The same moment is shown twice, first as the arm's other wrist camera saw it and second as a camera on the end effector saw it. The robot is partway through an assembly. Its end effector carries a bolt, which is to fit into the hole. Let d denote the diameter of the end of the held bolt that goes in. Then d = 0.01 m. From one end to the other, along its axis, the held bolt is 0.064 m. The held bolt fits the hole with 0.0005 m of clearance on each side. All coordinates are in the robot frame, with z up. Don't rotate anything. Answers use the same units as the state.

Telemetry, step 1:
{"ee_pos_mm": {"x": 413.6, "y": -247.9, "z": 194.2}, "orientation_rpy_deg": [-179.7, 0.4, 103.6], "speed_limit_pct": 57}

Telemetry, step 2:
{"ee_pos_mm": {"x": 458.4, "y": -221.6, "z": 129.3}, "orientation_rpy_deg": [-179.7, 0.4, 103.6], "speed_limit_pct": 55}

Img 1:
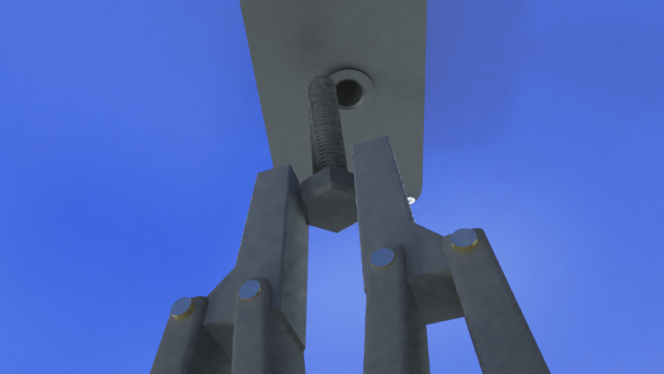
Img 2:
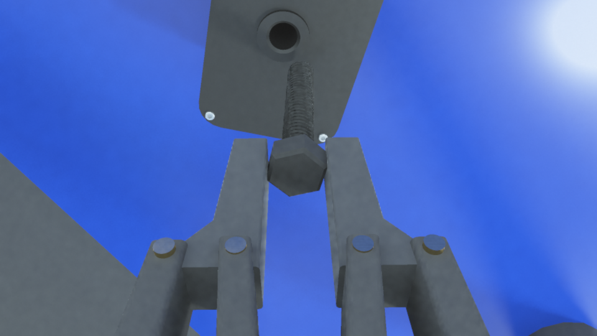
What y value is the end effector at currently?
-221.6 mm
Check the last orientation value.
[-179.7, 0.4, 103.6]
